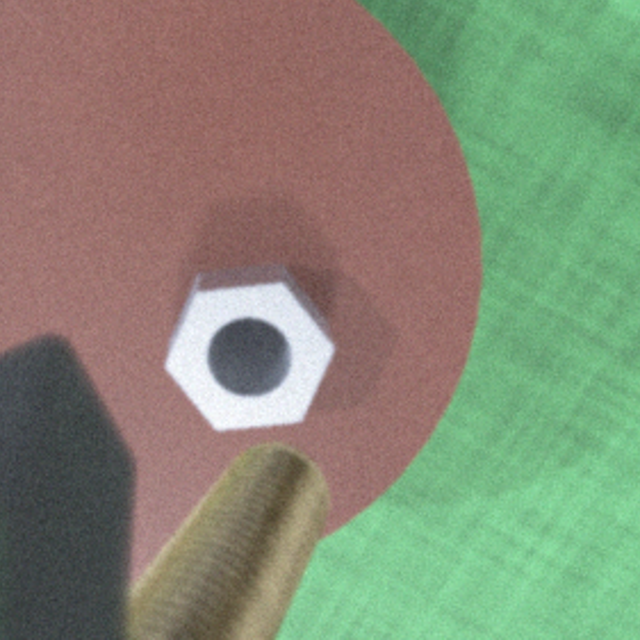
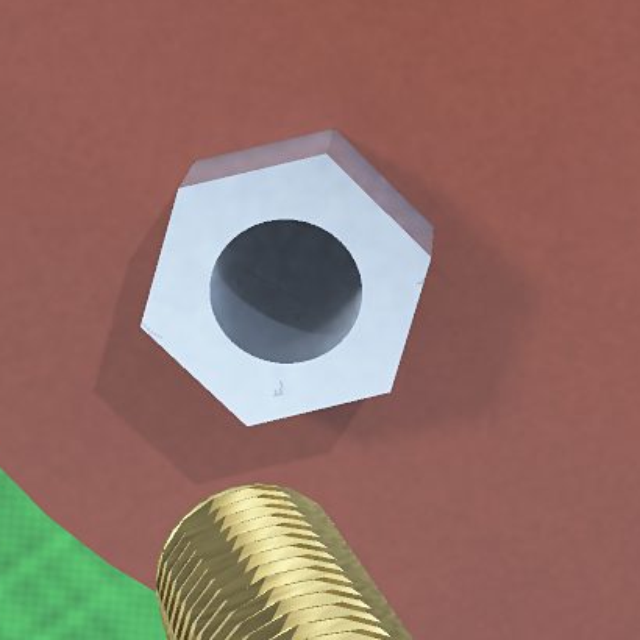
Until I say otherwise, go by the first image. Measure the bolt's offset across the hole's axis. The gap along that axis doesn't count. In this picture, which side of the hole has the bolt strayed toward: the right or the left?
It has strayed toward the right.

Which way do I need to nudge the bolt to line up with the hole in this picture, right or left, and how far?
Left, 2.0 mm

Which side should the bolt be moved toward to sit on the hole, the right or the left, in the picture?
left

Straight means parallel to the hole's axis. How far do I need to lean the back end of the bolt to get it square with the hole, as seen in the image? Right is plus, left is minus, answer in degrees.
13°

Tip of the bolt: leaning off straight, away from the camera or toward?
Away

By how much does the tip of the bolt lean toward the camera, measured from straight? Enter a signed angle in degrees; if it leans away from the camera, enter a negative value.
-13°

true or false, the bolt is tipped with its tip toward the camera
false

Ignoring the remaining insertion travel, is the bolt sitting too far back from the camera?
No.

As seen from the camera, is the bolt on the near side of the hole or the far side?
near
